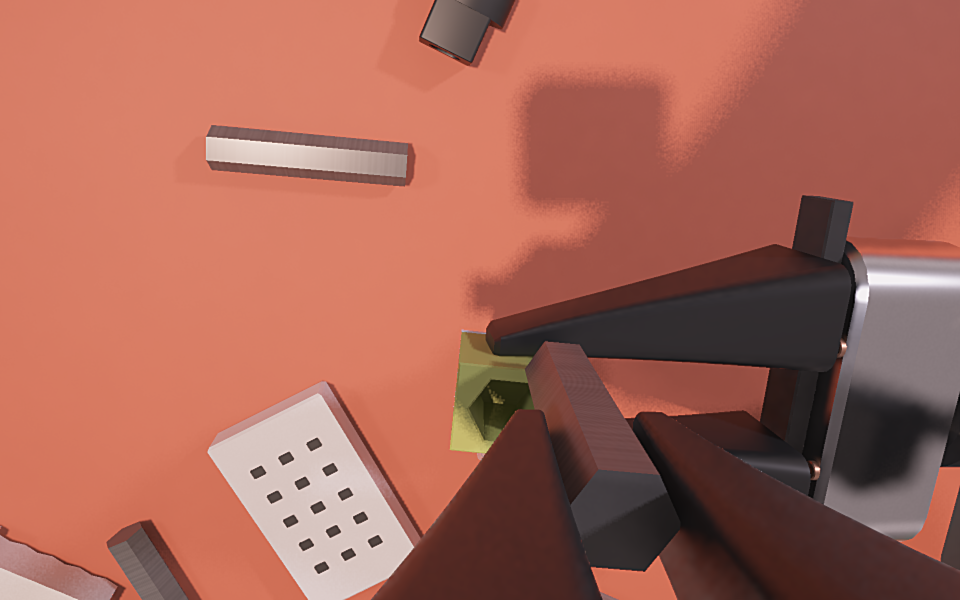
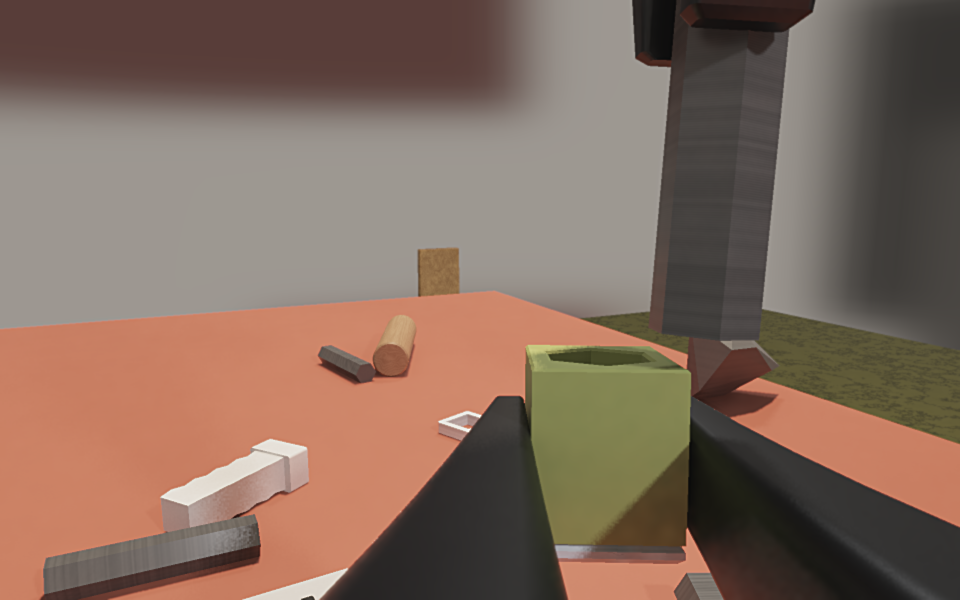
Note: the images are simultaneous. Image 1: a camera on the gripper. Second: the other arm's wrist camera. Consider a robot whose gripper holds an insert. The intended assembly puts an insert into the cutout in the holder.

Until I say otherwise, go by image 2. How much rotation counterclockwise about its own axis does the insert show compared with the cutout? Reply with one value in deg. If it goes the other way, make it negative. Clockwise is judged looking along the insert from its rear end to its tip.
1

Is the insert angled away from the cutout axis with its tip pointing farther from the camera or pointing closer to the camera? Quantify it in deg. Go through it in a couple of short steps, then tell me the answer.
If it were straight, the insert would be seen about 83° from end-on
It's seen about 85° from end-on
Its rear end leans 85 - 83 = 2° farther from the camera, so its tip points closer to the camera
Final answer: Closer, 2°

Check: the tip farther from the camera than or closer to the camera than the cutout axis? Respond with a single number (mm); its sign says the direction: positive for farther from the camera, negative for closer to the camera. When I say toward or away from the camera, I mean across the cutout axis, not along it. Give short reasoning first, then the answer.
Image 2: tip at [701, 333], cutout at [598, 356]
Image 1: tip at [558, 371], cutout at [506, 412]
Let g be the gap along the axis, d the offset away from image 2's camera, and s the offset to the right in image 2
s ≈ 14.8 mm
In image 2 it looks 3.6 mm out along the axis: 0.99 g + 0.15 d - 0.01 s = 3.6
In image 1 it looks 12.4 mm across the axis (right is positive): -0.91 d + 0.41 s = 12.4
Solving: g = 4.8 mm, d = -7.0 mm
Final answer: -7.0

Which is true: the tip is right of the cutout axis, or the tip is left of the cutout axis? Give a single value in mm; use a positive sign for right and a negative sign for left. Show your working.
Tip at [701, 333], cutout at [598, 356]
Gap along the axis ≈ 4.9 mm
Pushed straight in, it lands at [700, 367]
Its miss has a component of 101.9 px right
Scale that way ≈ 6.89 px/mm
Offset = 101.9 / 6.89 = 14.8 mm
Final answer: 14.8

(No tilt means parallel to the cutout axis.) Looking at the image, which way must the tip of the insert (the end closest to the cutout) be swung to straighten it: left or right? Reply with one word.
right
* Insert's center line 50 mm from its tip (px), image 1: [598, 465]
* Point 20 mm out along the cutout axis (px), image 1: [510, 451]
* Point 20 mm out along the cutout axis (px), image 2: [600, 228]
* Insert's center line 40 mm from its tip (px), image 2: [727, 45]
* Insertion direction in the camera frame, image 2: [-0.01, 1.00, 0.07]
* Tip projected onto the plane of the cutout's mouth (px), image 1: [556, 364]

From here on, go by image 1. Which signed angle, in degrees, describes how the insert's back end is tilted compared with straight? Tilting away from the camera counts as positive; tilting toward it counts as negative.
-3°

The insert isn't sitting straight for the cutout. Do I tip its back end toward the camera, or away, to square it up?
Away

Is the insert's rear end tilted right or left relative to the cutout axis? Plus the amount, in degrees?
Right, 1°

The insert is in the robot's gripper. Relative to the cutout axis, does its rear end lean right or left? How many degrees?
Right, 1°
